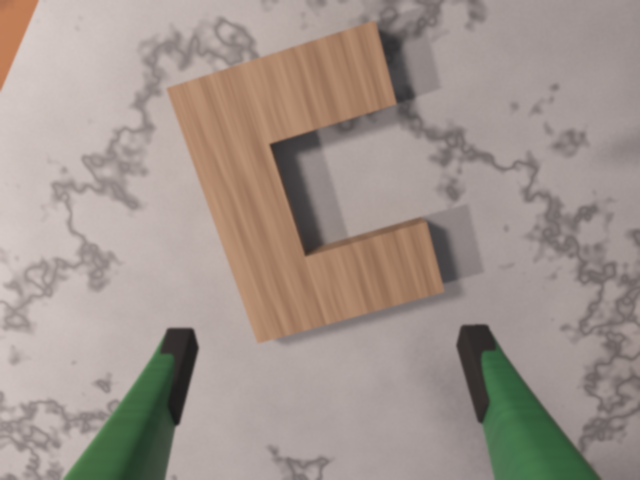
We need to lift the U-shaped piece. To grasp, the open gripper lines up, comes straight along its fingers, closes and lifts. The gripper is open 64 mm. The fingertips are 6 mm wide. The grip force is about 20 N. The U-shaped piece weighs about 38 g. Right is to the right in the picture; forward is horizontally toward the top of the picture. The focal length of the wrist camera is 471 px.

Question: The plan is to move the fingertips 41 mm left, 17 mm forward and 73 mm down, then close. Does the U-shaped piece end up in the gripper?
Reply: Yes.

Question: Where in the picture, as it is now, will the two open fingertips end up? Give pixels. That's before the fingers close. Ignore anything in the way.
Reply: (139, 215) and (303, 213)

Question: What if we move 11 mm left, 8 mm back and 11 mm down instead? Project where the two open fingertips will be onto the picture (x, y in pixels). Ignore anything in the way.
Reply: (170, 345) and (404, 343)

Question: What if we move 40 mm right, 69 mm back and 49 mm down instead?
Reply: (346, 449) and (515, 448)

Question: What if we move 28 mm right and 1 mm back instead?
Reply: (311, 343) and (572, 340)

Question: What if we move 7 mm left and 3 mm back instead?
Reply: (168, 348) and (427, 345)

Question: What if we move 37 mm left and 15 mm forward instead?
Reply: (38, 280) and (305, 276)

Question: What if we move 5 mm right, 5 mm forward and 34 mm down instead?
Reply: (241, 275) and (445, 273)
